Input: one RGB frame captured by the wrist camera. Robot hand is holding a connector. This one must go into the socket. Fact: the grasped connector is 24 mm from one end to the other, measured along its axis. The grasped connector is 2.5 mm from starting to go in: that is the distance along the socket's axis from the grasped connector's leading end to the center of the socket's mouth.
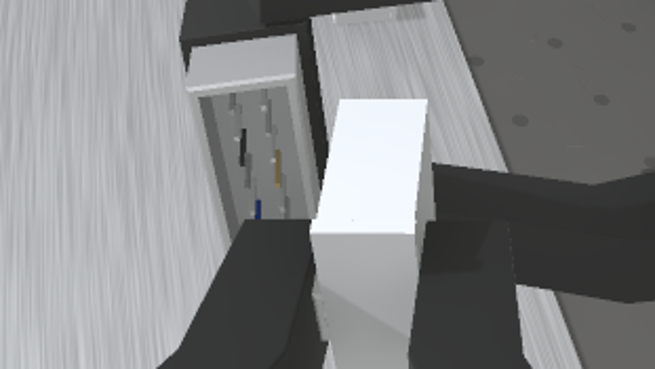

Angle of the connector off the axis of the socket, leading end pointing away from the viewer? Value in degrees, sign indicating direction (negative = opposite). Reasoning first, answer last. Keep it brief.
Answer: Leading end at (392, 180)
20 mm back along its center line: (377, 295)
If it were straight, that would be at (405, 281)
The difference has a component of 14.9 px away from the viewer
At about 6.24 px/mm, that's 14.9 / 6.24 = 2.4 mm
Its tail end leans asin(2.4 / 20) = 7° that way, so its leading end points toward the viewer
=> -7
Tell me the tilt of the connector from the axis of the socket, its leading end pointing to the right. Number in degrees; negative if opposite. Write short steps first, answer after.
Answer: Leading end at (392, 180)
20 mm back along its center line: (377, 295)
If it were straight, that would be at (405, 281)
The difference has a component of 27.7 px to the left
At about 8.38 px/mm, that's 27.7 / 8.38 = 3.3 mm
Its tail end leans asin(3.3 / 20) = 9° that way, so its leading end points to the right
=> 9
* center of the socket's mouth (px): (259, 181)
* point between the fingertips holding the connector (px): (378, 272)
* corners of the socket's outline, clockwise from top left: (198, 97), (286, 85), (316, 257), (237, 267)
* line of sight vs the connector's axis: 44°
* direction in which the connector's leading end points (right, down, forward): [0.01, -0.76, 0.65]
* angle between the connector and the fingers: 13°
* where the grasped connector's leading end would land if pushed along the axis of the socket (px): (390, 169)
